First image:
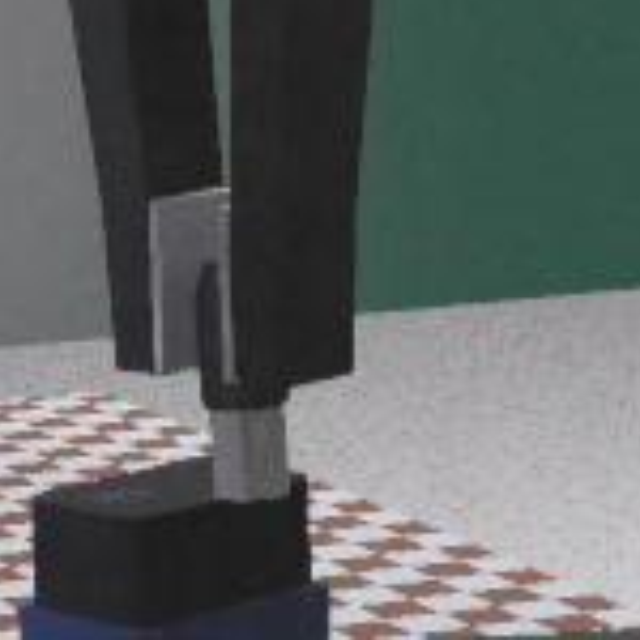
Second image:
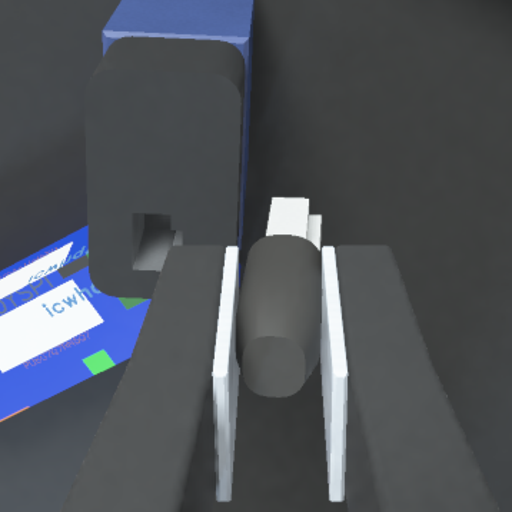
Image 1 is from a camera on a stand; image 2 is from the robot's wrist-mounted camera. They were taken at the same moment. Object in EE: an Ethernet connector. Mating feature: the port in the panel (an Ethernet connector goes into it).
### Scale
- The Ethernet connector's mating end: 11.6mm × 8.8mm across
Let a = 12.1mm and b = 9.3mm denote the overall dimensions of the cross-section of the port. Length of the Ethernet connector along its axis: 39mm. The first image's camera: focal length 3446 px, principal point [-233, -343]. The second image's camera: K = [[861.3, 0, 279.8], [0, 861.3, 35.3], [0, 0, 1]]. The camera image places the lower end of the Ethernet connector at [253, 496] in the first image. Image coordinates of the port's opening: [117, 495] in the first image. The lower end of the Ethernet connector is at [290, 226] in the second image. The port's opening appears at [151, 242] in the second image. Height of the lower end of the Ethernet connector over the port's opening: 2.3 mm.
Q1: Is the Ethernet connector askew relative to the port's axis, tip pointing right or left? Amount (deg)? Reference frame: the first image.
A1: 2° right
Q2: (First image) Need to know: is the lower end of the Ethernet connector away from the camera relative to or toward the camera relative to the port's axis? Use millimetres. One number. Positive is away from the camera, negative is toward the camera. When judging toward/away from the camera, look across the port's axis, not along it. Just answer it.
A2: -13.2
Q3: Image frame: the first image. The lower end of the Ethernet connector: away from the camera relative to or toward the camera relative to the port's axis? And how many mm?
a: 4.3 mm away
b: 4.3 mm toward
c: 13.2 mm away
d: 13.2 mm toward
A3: d
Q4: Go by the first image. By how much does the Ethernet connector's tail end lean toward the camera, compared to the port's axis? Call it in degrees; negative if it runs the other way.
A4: -4
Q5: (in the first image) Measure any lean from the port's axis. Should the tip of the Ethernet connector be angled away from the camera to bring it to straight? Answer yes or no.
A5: yes
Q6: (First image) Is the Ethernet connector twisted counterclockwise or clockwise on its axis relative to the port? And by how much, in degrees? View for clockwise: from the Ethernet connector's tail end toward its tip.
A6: 3° counterclockwise
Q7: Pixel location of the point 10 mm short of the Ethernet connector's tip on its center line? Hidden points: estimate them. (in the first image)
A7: [248, 435]
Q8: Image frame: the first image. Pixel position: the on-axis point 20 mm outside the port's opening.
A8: [112, 377]
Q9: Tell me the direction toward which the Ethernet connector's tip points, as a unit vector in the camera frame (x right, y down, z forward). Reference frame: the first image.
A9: [0.07, 0.99, -0.10]
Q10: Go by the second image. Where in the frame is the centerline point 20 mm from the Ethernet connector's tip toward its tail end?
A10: [283, 288]
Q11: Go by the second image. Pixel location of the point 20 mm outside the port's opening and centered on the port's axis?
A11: [134, 308]
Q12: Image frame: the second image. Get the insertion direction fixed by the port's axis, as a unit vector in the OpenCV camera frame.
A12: [0.00, -0.31, 0.95]
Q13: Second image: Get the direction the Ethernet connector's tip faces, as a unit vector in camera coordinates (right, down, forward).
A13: [0.07, -0.29, 0.95]
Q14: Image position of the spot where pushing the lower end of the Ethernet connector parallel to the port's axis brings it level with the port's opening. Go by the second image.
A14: [290, 219]
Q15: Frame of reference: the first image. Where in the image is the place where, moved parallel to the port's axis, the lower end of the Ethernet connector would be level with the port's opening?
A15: [254, 510]
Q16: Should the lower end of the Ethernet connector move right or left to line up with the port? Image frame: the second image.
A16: left
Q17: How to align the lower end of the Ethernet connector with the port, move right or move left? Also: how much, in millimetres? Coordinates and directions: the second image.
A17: 25.1 mm left
